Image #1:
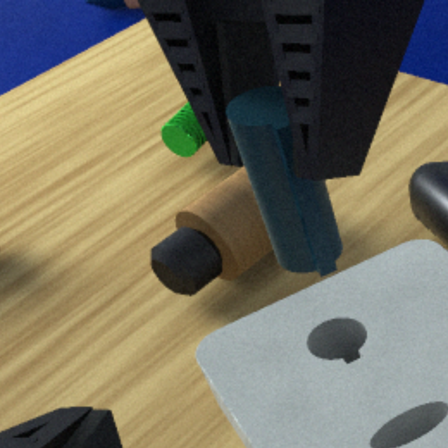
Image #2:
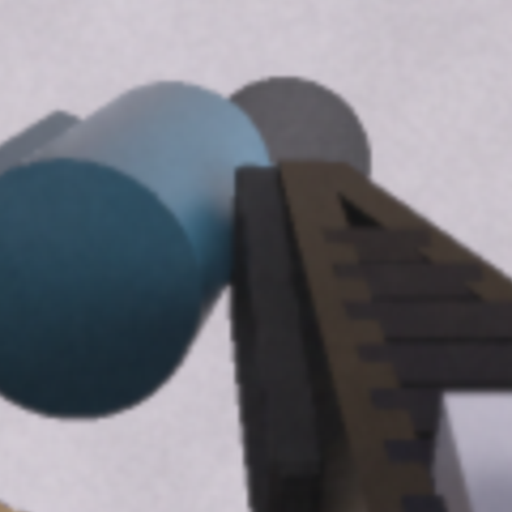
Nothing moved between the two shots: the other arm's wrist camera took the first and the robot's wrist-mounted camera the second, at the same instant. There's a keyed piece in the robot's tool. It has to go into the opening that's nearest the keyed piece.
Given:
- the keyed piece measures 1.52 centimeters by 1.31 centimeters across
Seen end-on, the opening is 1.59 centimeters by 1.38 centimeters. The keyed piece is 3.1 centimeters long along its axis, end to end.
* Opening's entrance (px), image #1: (337, 338)
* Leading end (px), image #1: (309, 251)
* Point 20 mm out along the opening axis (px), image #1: (315, 269)
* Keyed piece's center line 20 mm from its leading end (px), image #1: (282, 163)
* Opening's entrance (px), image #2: (284, 161)
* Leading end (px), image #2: (171, 180)
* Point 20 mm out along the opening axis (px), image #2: (257, 207)
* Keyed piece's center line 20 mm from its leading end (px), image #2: (113, 243)
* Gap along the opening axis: 2.90 cm
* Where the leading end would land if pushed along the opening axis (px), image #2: (228, 118)
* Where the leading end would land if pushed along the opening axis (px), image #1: (341, 354)

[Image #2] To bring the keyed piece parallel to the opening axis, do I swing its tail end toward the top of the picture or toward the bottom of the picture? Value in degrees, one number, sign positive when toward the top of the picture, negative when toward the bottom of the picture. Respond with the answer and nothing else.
0

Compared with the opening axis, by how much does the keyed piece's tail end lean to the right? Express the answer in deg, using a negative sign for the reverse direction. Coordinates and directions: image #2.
0

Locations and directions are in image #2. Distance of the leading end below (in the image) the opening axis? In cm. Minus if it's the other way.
-0.33

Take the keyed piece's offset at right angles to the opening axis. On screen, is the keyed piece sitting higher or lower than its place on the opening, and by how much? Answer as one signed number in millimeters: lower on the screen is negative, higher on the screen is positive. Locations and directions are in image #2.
+3.3 mm

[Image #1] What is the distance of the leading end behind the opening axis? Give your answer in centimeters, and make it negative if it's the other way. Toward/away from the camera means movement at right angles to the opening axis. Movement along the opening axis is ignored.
-0.57

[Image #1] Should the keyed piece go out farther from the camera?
Yes
